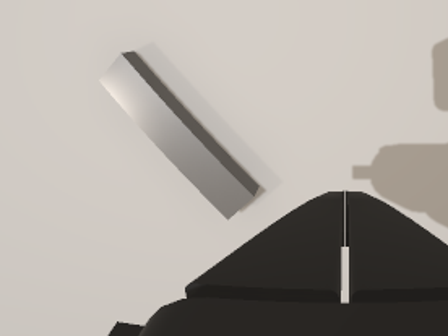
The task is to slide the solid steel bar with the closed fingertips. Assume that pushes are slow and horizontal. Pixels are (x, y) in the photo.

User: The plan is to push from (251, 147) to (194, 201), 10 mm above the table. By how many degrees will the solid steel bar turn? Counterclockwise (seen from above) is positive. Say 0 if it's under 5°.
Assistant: -36
